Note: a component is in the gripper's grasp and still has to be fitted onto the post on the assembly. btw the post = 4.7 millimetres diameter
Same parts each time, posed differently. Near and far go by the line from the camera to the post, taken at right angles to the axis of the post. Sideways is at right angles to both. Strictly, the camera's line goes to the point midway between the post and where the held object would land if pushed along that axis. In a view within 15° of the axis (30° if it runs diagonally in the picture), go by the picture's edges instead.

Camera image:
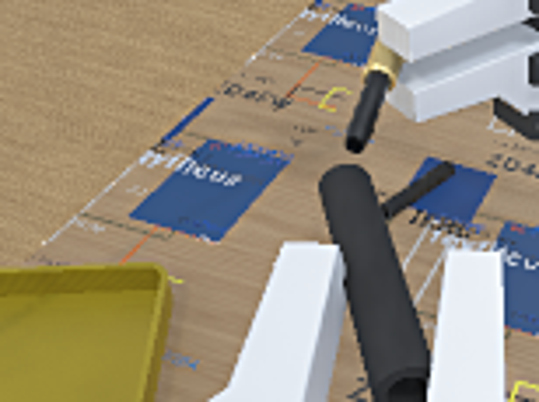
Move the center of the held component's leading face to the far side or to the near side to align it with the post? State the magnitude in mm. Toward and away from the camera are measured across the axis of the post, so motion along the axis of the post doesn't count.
Far side, 1.2 mm

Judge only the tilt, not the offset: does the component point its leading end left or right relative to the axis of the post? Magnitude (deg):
Left, 20 deg

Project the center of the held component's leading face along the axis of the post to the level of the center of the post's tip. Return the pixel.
x=360, y=141

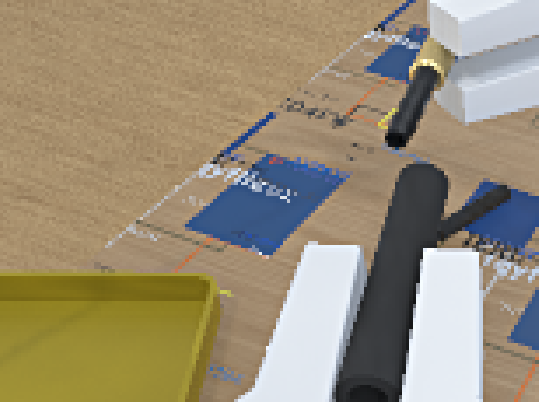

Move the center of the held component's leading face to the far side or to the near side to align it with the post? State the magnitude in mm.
Near side, 4.0 mm

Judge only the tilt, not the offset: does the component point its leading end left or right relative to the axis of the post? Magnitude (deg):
Left, 5 deg

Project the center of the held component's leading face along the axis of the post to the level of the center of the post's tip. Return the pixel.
x=427, y=174

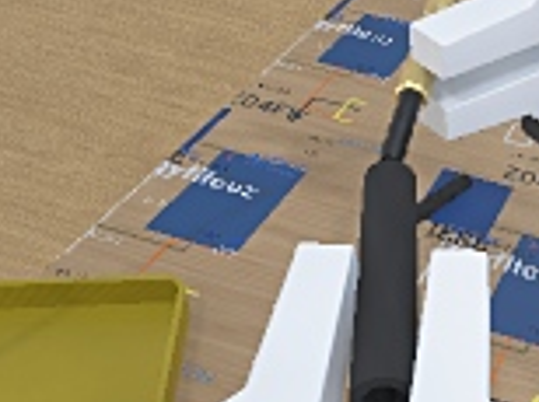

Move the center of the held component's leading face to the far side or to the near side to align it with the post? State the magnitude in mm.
Far side, 2.6 mm

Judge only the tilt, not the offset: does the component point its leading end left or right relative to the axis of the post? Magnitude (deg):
Left, 9 deg

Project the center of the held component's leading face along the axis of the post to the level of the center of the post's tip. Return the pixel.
x=398, y=154

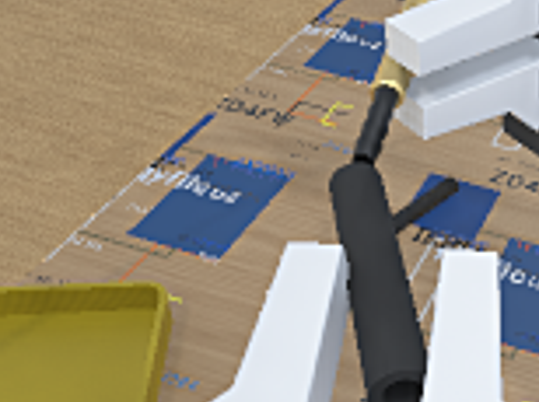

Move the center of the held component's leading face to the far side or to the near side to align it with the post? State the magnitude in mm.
Near side, 0.1 mm

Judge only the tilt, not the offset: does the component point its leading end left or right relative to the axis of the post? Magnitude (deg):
Left, 18 deg

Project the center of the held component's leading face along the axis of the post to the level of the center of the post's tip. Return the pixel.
x=362, y=163

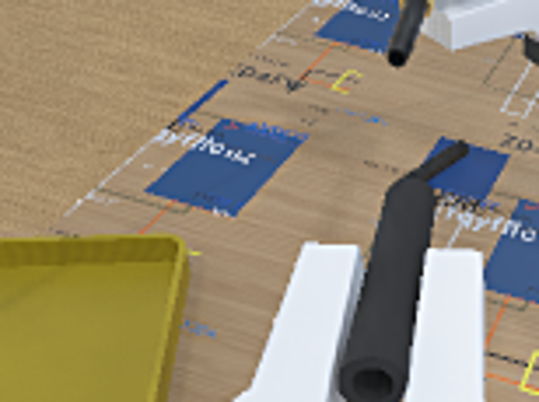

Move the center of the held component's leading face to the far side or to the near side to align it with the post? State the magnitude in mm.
Near side, 12.1 mm

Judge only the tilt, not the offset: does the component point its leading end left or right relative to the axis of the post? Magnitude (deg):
Left, 1 deg

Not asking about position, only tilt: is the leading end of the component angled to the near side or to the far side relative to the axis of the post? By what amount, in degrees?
Far side, 8 deg

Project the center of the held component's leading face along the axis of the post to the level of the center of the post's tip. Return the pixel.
x=429, y=129

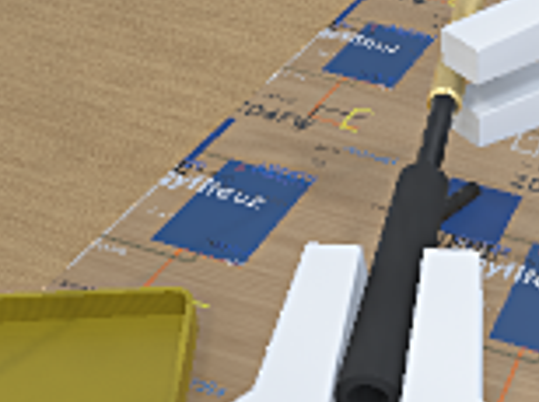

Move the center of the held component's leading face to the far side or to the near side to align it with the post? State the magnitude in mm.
0.0 mm

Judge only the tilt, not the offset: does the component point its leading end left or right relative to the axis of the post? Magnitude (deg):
0 deg

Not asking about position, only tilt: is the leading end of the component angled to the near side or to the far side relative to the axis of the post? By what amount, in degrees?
0 deg

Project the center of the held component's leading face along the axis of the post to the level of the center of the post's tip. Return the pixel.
x=426, y=171

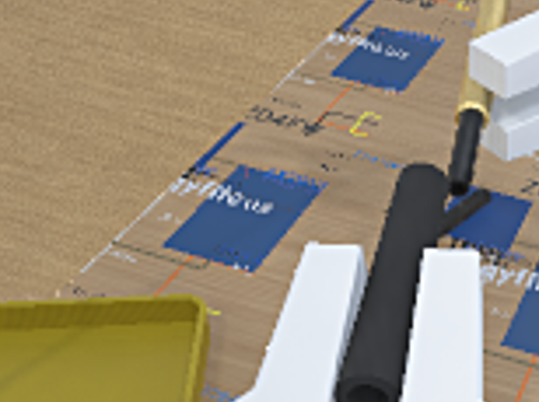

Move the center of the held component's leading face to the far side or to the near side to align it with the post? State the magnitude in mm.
0.0 mm

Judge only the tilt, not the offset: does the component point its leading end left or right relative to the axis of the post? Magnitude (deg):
0 deg

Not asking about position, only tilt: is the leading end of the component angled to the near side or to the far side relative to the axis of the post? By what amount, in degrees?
0 deg

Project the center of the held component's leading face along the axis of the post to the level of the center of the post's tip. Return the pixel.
x=424, y=181

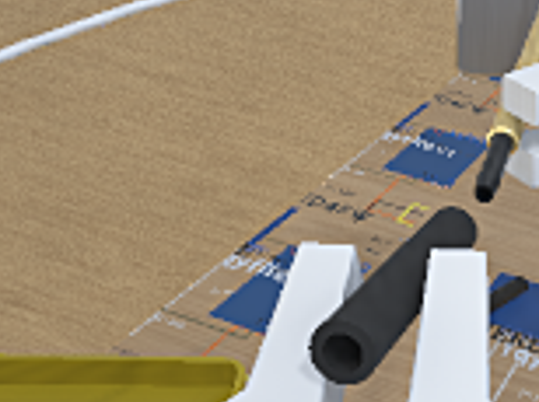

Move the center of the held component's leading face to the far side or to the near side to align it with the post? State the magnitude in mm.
Near side, 1.6 mm

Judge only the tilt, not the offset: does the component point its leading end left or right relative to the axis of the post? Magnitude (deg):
Right, 8 deg

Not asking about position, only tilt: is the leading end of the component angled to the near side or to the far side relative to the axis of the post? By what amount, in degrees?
Far side, 8 deg

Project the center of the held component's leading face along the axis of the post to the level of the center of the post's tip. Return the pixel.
x=467, y=196
